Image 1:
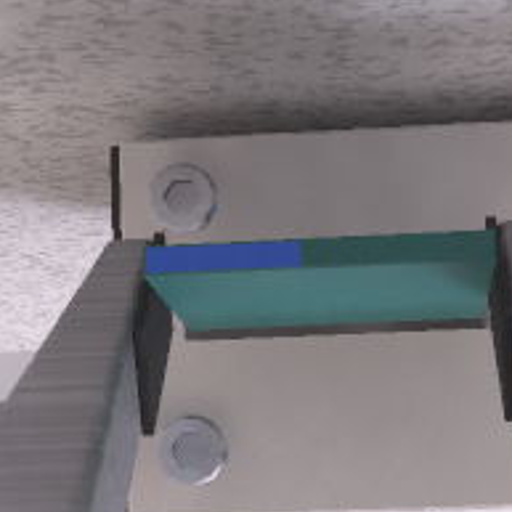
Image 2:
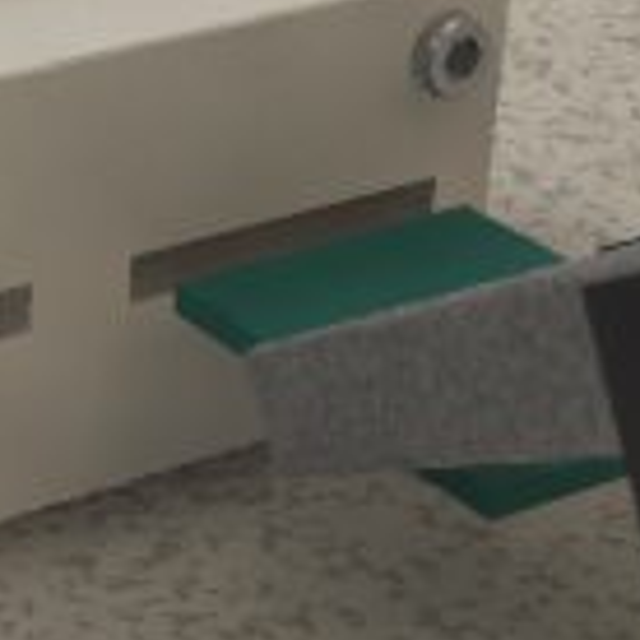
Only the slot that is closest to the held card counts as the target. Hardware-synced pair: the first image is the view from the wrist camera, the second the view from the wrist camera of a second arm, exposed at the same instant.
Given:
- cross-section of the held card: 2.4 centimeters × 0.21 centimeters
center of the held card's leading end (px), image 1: (334, 311)
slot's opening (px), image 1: (335, 313)
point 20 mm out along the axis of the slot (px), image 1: (325, 280)
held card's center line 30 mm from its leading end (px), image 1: (319, 257)
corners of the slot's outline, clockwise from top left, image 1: (183, 299), (486, 286), (489, 328), (185, 341)
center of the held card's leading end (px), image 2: (320, 255)
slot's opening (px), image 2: (286, 239)
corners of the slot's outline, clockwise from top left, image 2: (131, 256), (436, 176), (431, 222), (129, 304)
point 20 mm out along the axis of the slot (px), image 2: (478, 352)
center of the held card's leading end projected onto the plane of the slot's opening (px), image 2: (286, 235)
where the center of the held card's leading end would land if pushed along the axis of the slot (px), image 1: (335, 317)

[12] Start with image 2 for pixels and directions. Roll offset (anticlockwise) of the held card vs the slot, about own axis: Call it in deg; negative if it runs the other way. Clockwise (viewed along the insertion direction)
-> 0

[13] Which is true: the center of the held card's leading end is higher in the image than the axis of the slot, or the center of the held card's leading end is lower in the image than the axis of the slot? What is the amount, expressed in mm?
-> higher, 0.2 mm

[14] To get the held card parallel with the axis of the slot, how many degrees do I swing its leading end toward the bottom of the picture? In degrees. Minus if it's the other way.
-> 0
